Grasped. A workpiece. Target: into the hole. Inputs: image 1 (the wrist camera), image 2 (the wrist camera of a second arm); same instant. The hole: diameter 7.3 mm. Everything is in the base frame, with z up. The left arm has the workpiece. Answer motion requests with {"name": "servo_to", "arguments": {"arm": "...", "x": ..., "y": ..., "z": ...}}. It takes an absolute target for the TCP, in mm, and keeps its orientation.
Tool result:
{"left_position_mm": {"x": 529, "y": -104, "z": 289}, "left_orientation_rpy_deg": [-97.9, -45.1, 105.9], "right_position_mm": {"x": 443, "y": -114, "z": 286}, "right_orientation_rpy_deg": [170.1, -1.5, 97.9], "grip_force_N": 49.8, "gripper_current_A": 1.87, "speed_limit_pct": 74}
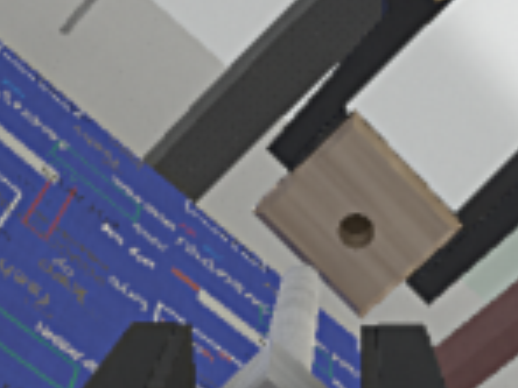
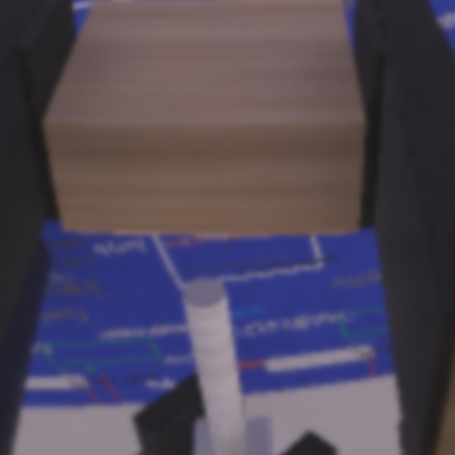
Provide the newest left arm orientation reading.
[-97.9, -45.1, 105.9]
